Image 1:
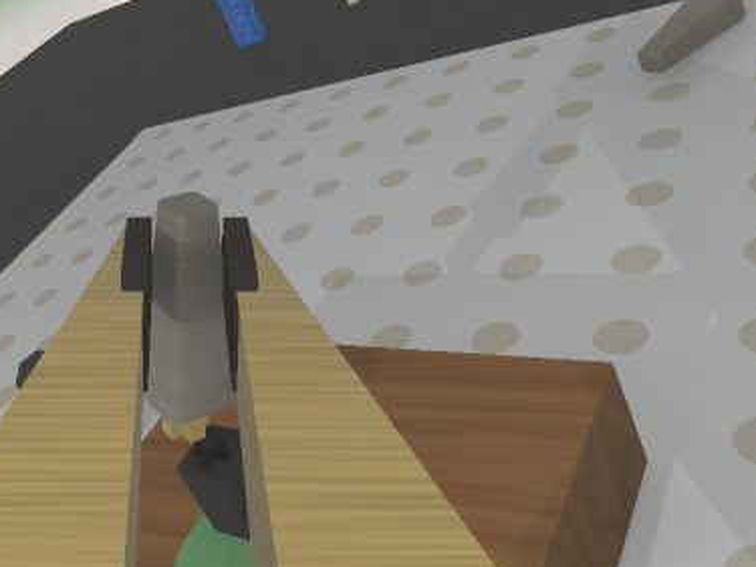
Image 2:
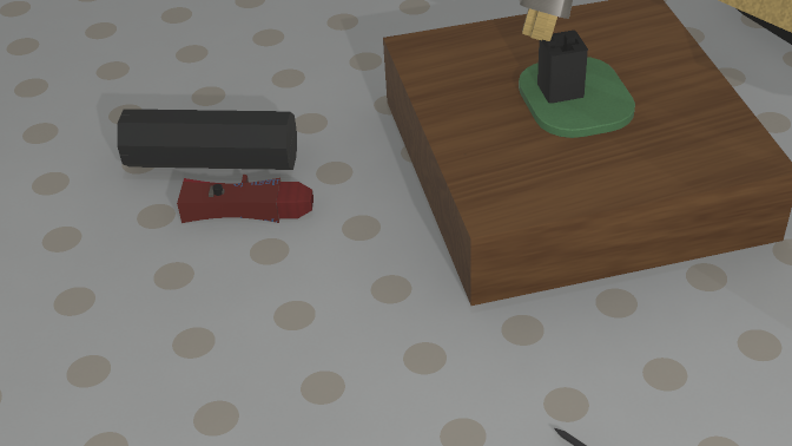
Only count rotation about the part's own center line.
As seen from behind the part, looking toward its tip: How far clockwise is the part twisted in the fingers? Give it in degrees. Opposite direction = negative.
-31.3
